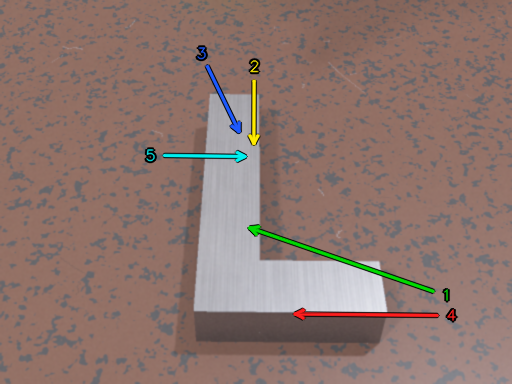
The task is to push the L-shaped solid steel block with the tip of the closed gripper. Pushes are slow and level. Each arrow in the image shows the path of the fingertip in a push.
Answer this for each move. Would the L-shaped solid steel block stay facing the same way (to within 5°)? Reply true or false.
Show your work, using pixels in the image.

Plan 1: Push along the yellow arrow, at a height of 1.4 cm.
Center of mass: (252, 226)
Path: (254, 80) to (253, 143)
The line of the push goes through the center of mass.
That leaves almost no lever to turn it.
Answer: true
